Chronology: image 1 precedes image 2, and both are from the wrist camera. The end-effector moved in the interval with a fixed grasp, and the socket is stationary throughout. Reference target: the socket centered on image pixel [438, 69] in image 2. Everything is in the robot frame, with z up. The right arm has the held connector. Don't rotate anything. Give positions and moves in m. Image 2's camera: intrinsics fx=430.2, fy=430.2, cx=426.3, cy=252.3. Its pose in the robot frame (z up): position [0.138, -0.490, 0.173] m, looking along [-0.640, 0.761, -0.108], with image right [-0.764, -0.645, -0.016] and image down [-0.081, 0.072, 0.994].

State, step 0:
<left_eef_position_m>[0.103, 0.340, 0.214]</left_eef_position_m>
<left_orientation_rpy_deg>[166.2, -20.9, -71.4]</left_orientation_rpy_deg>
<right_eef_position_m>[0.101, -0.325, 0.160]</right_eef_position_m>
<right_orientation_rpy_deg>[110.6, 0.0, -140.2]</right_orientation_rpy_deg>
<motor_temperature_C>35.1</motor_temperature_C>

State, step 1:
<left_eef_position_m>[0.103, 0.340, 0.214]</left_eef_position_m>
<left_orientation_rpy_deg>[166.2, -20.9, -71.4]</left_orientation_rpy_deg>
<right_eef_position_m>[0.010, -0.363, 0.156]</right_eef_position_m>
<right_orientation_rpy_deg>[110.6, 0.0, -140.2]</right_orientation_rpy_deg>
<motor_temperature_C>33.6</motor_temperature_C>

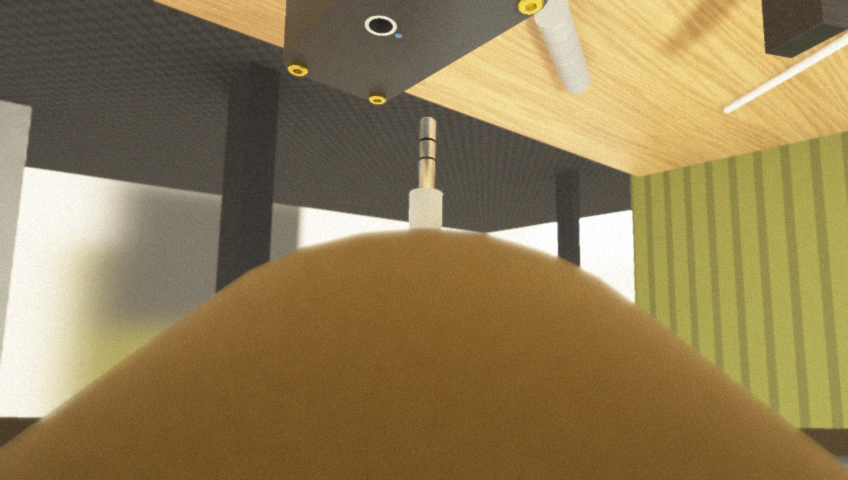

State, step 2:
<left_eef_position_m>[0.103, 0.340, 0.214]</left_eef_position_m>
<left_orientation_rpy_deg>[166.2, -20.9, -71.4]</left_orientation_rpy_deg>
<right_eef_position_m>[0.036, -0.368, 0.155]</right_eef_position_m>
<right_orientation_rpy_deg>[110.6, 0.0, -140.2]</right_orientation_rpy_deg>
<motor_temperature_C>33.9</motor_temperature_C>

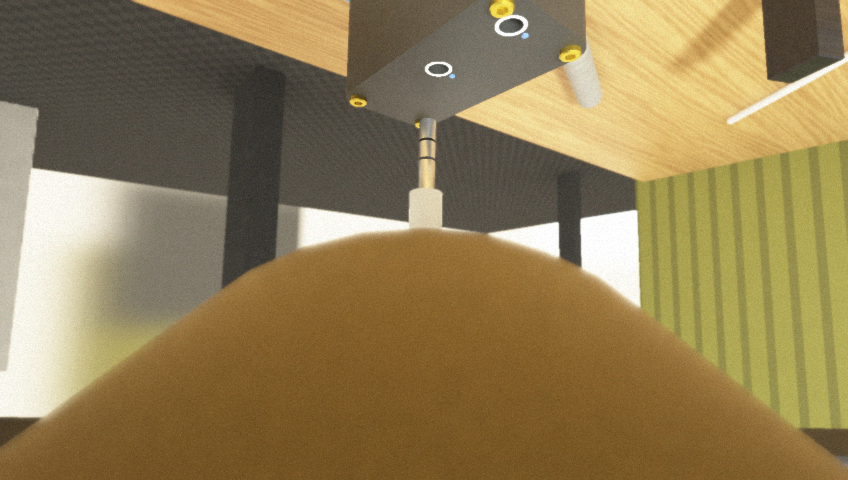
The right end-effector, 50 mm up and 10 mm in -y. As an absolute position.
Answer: [0.036, -0.378, 0.205]
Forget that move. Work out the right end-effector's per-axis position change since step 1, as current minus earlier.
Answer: [0.026, -0.005, -0.001]
